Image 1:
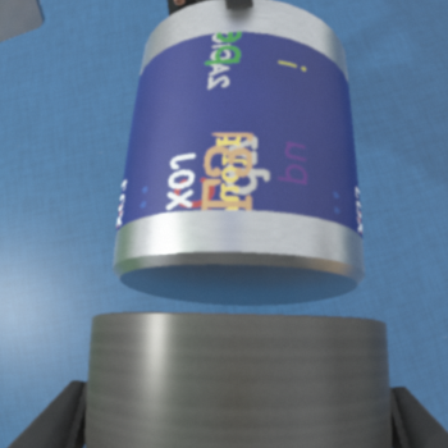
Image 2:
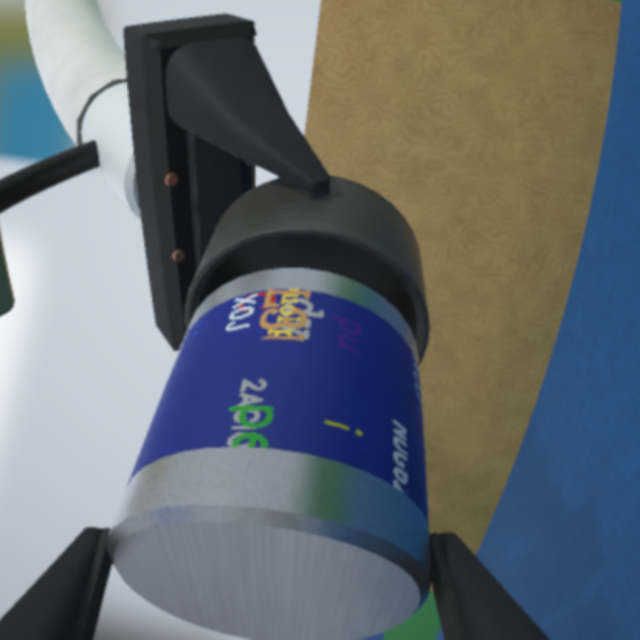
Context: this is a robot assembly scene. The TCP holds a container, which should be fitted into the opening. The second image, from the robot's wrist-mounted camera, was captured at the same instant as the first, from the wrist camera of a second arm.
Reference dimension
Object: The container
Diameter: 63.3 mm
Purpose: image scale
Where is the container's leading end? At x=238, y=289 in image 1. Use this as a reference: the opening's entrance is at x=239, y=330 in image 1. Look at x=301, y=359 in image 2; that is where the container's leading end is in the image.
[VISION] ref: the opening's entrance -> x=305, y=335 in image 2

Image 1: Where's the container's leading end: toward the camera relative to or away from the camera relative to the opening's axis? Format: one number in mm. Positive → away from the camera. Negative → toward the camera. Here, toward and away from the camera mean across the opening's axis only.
-0.1
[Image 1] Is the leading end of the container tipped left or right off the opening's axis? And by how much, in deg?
0 degrees
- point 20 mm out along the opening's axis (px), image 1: x=240, y=253
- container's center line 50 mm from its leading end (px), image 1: x=242, y=117
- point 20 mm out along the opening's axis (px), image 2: x=297, y=384
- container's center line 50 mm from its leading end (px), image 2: x=277, y=515
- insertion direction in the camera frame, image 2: [0.12, -0.48, 0.87]
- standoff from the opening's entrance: 10.3 mm
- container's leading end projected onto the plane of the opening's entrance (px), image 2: x=304, y=334
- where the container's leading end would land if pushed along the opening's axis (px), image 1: x=238, y=330
